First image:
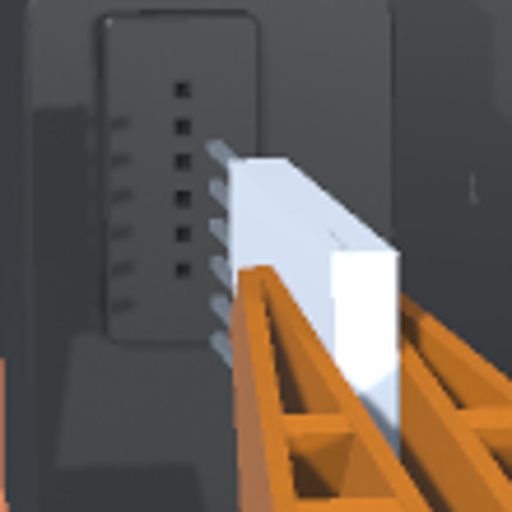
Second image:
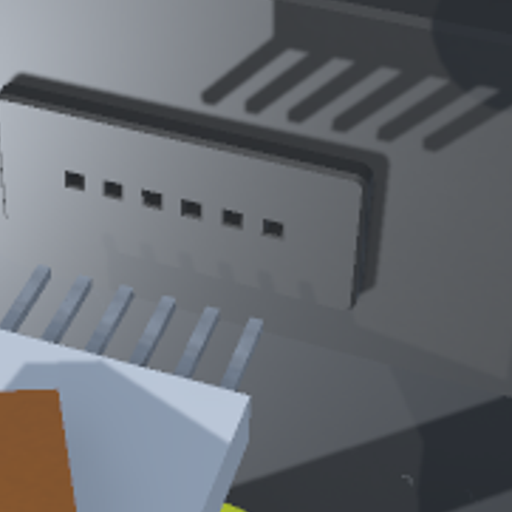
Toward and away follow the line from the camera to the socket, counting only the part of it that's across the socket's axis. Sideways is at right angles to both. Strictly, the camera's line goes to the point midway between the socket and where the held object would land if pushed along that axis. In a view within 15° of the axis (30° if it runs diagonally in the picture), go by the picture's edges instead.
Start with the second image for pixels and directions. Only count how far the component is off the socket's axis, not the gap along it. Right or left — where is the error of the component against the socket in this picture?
Right
